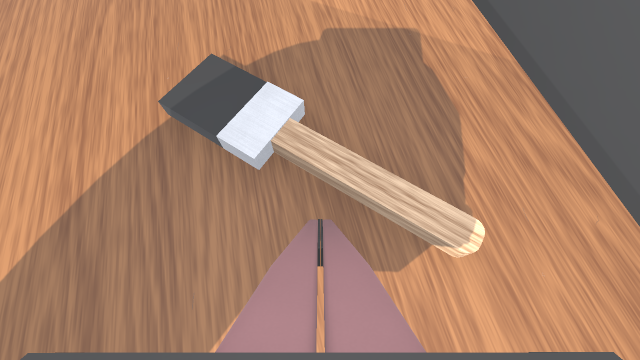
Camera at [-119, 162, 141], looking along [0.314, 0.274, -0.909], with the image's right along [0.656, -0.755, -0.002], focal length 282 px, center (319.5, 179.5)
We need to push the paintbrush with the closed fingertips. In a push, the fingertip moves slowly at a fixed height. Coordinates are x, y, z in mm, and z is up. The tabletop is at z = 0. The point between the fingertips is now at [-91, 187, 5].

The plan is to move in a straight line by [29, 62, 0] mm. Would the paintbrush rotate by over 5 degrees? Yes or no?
No
